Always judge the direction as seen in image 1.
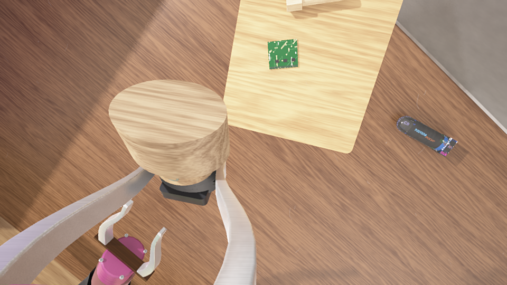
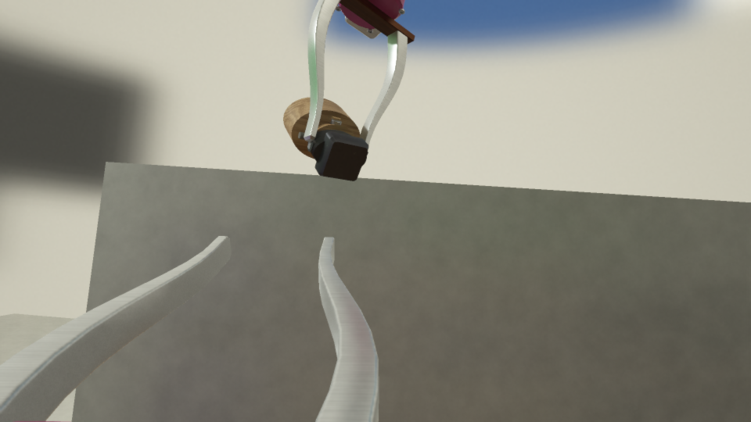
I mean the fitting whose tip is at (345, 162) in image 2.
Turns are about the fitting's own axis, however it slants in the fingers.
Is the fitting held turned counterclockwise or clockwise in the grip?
Clockwise
